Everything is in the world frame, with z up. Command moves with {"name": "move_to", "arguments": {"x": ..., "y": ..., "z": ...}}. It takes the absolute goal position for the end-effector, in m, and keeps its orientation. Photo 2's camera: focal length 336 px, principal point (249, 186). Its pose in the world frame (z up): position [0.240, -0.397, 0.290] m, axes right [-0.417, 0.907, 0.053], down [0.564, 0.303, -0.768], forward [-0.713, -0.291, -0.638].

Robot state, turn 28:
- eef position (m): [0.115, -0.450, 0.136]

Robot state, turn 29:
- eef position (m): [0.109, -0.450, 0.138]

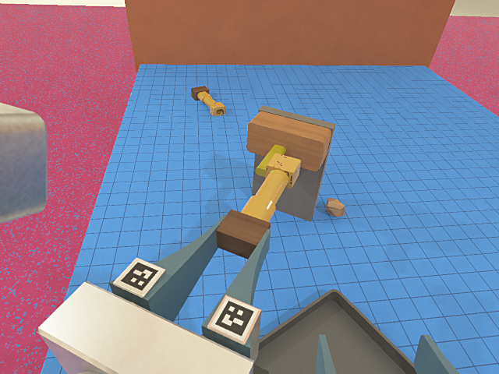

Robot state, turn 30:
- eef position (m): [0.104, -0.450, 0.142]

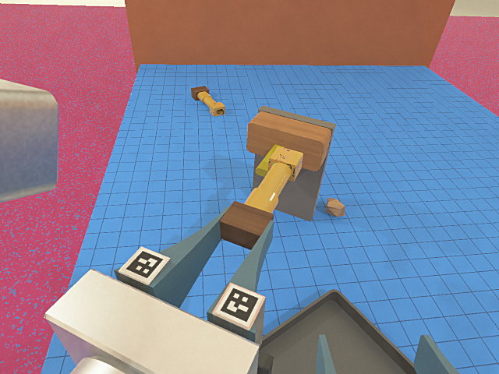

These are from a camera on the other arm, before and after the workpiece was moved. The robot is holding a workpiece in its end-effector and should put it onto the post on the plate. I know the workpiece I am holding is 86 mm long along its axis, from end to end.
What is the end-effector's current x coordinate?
0.104 m

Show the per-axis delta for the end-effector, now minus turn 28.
[-0.011, 0.000, 0.006]
